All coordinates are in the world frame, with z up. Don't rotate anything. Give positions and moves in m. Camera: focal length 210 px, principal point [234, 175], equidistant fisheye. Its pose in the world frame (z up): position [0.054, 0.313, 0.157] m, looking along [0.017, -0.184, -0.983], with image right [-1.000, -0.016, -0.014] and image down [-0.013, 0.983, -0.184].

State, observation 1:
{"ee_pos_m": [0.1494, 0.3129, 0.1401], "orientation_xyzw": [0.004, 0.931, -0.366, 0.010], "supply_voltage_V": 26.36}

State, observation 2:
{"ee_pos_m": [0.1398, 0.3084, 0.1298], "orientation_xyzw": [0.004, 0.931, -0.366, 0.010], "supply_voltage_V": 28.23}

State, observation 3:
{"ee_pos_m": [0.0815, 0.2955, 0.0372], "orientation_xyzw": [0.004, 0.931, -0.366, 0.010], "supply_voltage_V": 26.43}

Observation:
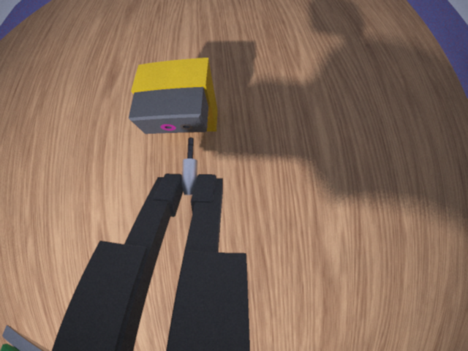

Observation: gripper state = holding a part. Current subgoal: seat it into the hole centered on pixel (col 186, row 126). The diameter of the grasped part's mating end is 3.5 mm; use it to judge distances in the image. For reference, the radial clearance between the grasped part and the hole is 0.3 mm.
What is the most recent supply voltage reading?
26.43 V

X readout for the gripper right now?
0.0815 m
